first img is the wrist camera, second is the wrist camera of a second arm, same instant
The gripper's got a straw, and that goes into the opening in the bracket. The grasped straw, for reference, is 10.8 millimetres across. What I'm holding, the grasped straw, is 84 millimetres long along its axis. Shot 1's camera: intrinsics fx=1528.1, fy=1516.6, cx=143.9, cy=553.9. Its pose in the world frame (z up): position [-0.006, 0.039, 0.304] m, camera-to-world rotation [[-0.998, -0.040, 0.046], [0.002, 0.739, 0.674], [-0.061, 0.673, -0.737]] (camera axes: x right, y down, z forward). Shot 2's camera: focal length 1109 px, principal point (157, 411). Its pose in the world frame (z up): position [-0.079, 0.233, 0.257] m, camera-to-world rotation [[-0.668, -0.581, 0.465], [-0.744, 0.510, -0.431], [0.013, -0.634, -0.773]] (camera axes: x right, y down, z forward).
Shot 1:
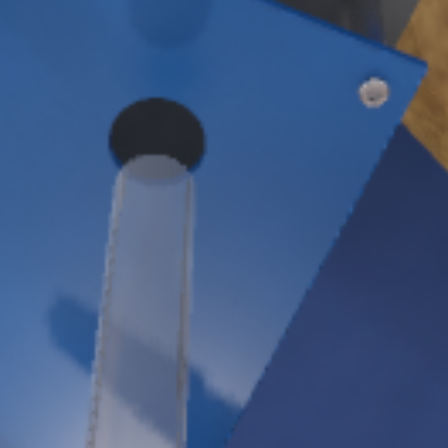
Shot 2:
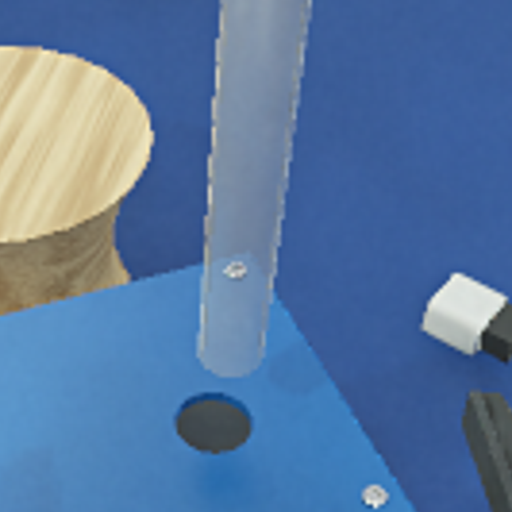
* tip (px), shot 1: (154, 191)
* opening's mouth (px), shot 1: (157, 143)
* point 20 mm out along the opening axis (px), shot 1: (148, 214)
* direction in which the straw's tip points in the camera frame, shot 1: [0.04, -0.68, 0.73]
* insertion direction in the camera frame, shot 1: [0.06, -0.67, 0.74]
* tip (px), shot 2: (230, 352)
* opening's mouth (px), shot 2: (213, 422)
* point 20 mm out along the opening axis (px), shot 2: (220, 345)
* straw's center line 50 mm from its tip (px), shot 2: (256, 98)
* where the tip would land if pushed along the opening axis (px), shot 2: (224, 418)
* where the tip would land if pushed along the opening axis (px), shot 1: (161, 130)
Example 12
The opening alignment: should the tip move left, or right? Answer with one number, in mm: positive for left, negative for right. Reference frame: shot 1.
0.4
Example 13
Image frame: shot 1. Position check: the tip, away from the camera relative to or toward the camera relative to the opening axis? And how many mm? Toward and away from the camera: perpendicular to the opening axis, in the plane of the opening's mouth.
toward, 2.0 mm
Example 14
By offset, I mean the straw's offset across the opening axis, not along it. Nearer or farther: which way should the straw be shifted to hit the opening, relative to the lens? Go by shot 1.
Farther
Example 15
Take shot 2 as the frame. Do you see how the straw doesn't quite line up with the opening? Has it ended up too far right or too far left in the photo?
It's ended up too far right.
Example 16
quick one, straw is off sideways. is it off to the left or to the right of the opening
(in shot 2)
to the right
